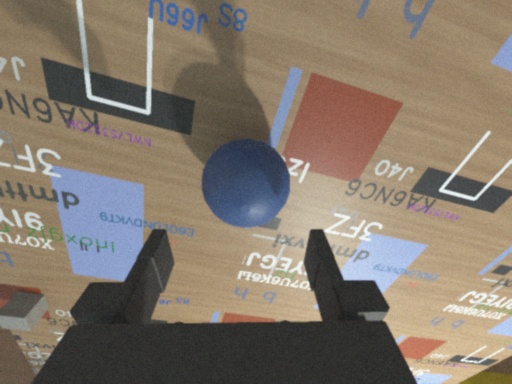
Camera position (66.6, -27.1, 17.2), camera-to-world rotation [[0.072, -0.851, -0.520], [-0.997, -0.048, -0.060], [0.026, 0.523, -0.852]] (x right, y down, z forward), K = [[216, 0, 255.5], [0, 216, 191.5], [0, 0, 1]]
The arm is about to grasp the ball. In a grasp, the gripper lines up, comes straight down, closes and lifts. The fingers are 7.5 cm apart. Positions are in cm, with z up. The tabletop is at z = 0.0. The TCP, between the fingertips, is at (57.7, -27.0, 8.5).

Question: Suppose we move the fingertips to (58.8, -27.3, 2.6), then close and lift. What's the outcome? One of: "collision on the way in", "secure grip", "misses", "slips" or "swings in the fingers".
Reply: secure grip

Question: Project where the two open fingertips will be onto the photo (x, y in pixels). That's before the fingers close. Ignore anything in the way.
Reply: (196, 178) and (294, 179)

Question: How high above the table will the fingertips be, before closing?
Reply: 2.6 cm
